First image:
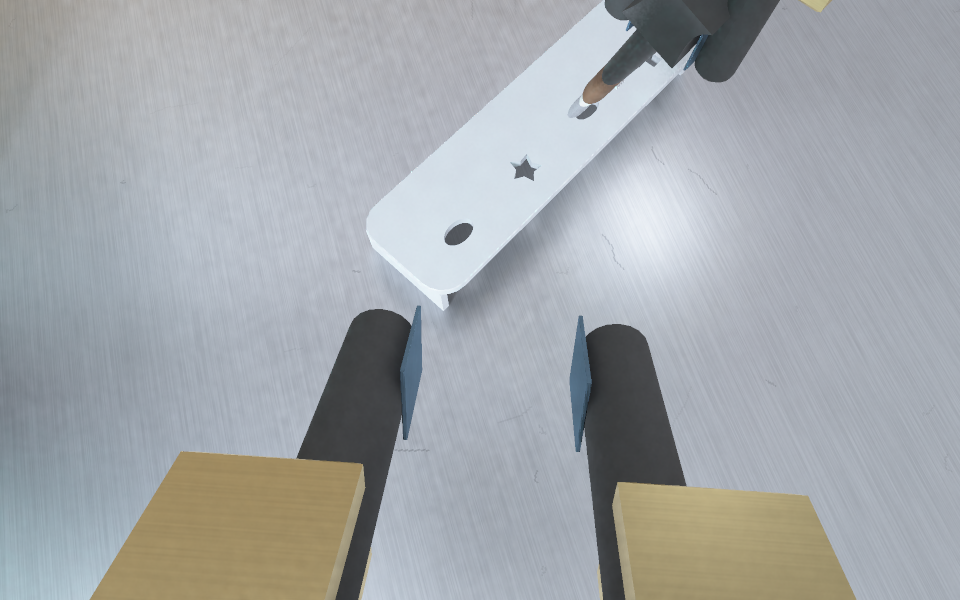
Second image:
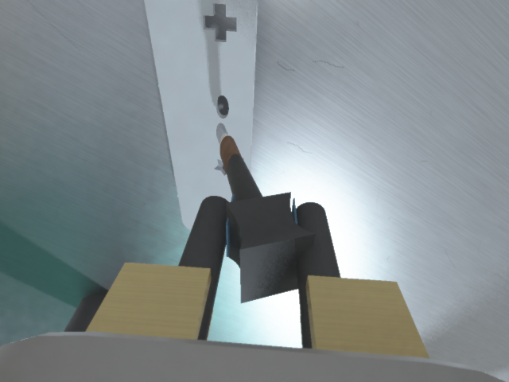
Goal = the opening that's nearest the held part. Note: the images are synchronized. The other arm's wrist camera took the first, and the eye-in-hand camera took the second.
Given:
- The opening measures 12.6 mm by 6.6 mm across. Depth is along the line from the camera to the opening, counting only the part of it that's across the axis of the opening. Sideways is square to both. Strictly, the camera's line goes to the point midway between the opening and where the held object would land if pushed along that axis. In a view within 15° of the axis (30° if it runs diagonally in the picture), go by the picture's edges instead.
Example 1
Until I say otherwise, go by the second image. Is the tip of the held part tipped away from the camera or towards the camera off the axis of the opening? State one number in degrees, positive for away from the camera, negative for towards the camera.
9

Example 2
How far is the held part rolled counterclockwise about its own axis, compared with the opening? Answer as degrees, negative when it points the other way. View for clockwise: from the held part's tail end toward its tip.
1

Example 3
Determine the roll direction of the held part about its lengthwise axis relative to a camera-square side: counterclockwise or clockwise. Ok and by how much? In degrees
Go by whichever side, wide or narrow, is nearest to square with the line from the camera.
Clockwise, 16 degrees

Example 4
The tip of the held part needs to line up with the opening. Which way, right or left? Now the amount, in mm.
Left, 3.0 mm

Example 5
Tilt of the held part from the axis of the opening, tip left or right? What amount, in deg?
Left, 19 degrees

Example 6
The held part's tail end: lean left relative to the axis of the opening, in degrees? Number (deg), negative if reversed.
-19

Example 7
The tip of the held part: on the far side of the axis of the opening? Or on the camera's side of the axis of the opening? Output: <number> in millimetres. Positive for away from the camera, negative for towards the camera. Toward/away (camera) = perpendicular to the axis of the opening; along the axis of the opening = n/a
8.5
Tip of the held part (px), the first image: (575, 110)
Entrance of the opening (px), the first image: (587, 109)
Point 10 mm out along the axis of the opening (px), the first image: (590, 92)
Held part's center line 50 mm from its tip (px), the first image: (640, 46)
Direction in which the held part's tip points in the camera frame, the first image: [-0.27, 0.11, 0.96]
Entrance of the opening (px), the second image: (222, 107)
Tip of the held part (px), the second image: (220, 130)
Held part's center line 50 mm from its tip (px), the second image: (244, 192)
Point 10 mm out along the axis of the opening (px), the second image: (218, 116)
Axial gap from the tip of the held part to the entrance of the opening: 7.8 mm
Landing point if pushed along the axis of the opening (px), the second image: (222, 123)
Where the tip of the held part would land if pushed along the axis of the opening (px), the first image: (572, 122)
